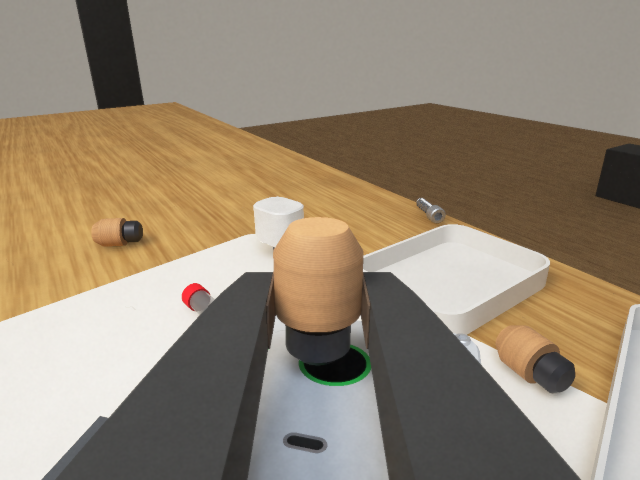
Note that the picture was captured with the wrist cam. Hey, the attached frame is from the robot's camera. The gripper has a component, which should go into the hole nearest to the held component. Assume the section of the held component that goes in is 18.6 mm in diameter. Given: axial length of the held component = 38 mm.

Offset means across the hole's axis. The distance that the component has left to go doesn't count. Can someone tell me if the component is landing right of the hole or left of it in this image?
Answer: It's landing left of it.
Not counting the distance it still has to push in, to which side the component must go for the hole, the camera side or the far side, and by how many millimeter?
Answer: To the far side, 4 mm.
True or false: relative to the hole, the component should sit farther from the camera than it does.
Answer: True
